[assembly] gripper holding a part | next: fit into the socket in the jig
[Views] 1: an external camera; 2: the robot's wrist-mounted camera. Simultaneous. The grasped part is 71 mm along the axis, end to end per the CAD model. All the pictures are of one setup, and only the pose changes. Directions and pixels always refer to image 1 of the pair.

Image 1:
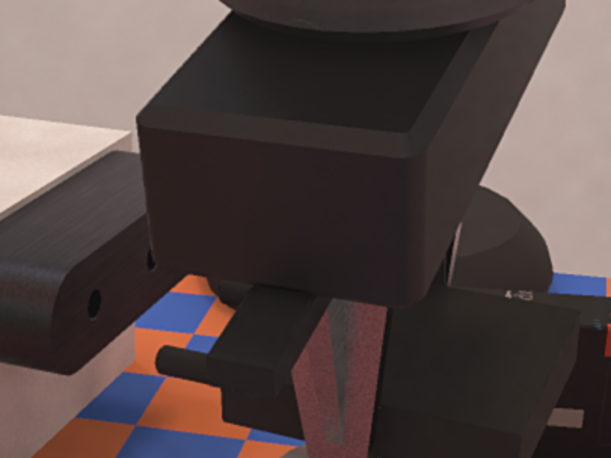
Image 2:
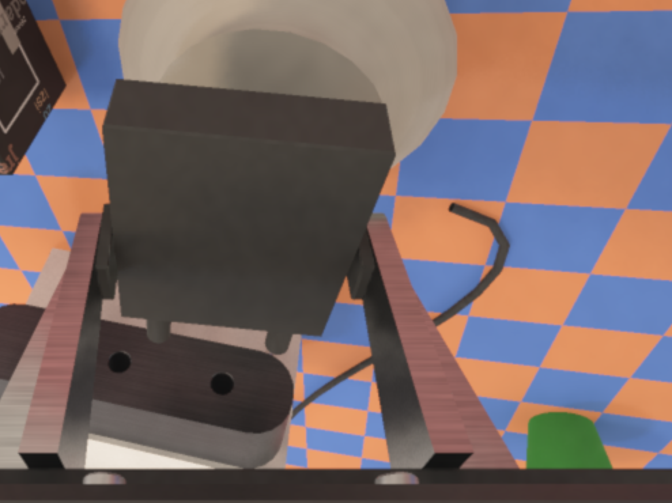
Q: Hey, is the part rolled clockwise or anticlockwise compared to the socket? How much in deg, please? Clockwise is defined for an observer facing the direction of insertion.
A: 8° anticlockwise
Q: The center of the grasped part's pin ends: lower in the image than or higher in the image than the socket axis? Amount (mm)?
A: 6 mm lower
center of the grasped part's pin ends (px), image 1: (192, 322)

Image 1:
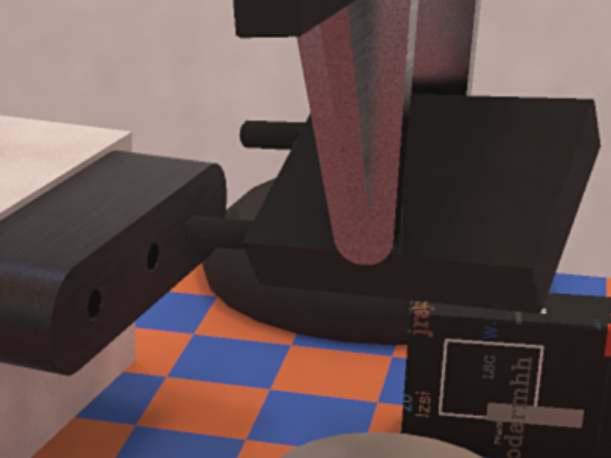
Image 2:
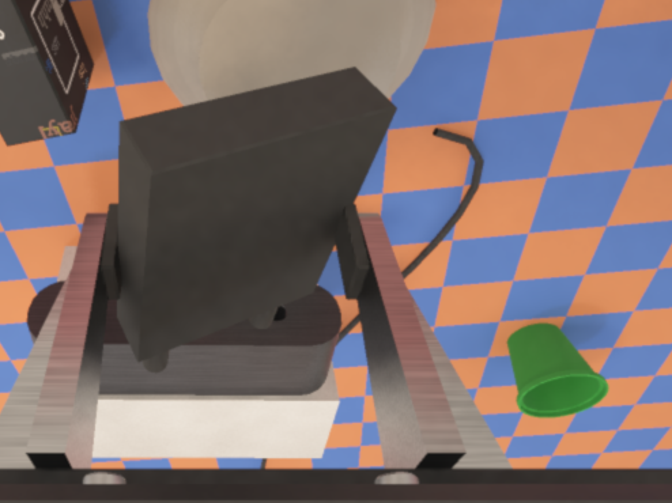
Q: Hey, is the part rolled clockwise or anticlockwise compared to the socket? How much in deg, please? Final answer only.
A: 27° anticlockwise
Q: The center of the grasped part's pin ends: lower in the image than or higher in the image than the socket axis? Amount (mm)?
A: 23 mm higher
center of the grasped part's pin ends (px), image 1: (218, 181)

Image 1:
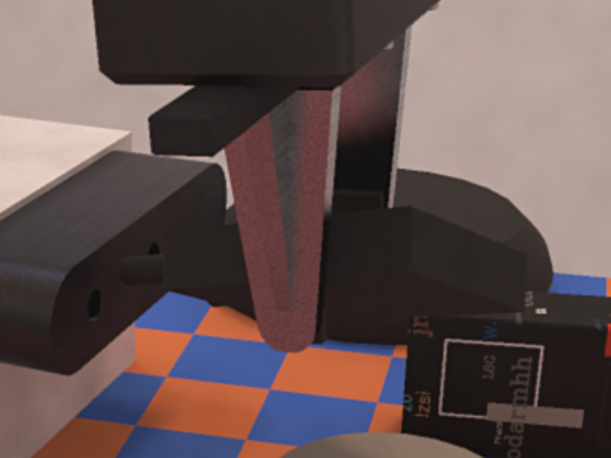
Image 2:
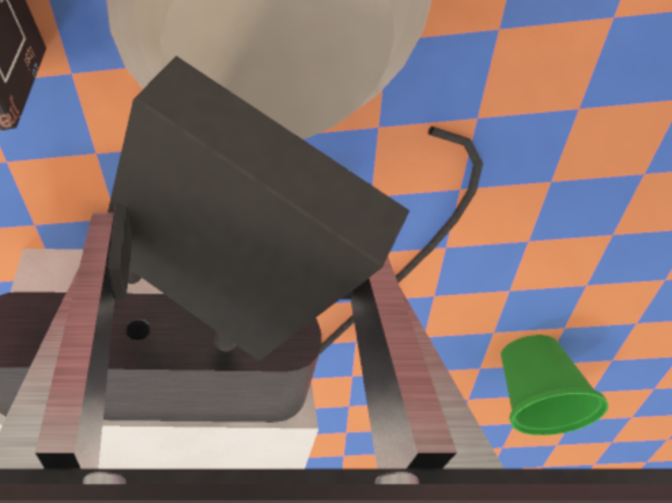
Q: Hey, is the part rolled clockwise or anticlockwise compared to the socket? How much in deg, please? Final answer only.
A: 30° clockwise
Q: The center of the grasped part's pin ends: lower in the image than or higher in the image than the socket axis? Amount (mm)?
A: 1 mm higher
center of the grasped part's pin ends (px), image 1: (170, 283)

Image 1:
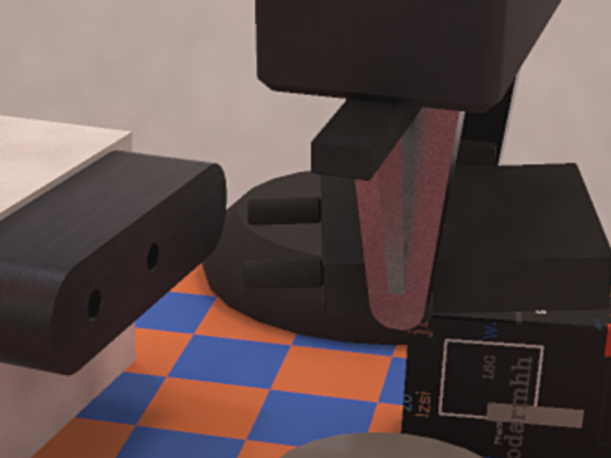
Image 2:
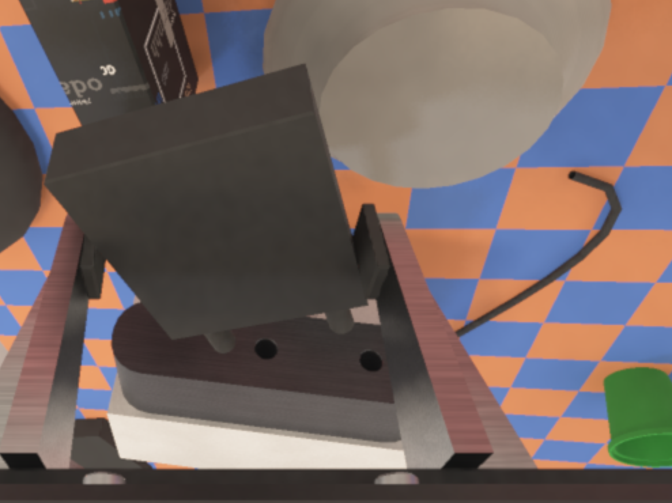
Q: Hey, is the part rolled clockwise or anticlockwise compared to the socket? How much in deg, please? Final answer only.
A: 7° anticlockwise
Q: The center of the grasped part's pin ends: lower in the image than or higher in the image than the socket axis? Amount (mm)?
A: 12 mm higher
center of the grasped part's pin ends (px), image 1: (245, 242)
